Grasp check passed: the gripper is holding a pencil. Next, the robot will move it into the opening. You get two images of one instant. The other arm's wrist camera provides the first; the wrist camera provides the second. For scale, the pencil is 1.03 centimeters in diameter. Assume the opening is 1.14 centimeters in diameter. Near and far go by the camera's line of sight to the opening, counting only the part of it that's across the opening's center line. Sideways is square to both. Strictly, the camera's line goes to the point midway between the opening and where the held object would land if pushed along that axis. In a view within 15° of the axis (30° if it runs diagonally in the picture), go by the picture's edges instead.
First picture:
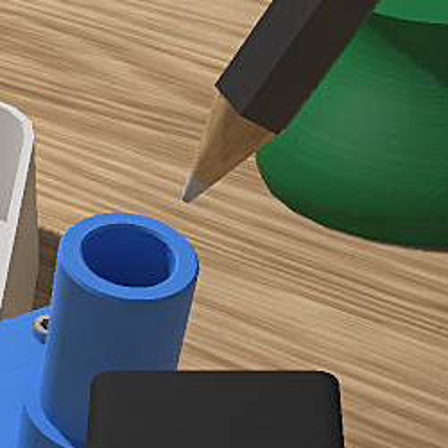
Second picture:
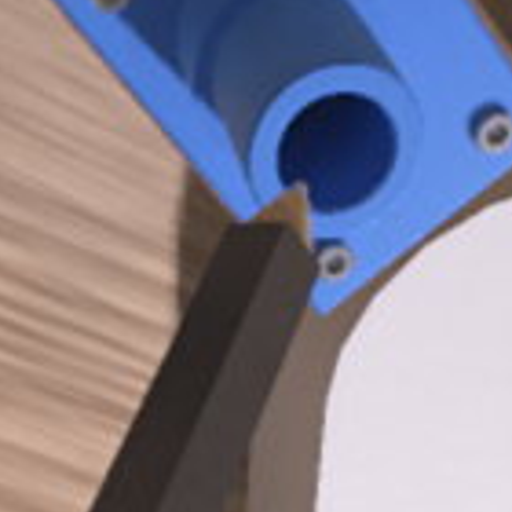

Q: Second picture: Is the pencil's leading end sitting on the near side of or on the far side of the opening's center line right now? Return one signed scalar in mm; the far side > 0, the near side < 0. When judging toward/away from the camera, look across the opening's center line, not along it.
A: -3
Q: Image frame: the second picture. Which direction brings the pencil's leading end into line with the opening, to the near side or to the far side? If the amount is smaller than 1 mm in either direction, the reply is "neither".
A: far side
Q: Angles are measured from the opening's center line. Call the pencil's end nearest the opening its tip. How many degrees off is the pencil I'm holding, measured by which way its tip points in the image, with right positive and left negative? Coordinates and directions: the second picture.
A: 23°
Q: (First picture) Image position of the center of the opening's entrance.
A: (129, 254)
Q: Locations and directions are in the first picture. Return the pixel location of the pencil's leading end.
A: (185, 200)
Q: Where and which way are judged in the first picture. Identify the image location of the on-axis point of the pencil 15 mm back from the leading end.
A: (257, 99)
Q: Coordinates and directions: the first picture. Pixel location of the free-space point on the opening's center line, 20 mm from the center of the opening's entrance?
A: (155, 116)
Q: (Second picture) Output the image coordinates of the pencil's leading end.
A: (300, 186)
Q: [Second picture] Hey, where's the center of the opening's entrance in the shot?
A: (335, 153)
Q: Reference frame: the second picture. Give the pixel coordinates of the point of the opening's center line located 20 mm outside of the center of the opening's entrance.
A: (378, 234)
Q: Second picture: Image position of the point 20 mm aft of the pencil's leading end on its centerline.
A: (246, 306)
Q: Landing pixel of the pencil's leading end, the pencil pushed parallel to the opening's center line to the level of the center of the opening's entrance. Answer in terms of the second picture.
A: (282, 148)
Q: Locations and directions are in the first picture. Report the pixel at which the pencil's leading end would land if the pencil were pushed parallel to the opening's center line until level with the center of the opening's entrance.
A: (171, 266)
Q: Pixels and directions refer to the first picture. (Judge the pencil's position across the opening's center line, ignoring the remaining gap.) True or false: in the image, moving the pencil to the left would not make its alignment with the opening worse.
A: True
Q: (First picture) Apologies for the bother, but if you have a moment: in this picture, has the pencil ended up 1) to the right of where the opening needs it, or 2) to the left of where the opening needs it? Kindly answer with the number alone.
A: 1
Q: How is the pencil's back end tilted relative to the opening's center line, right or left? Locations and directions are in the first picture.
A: right
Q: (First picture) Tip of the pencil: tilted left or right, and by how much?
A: Left by 22°
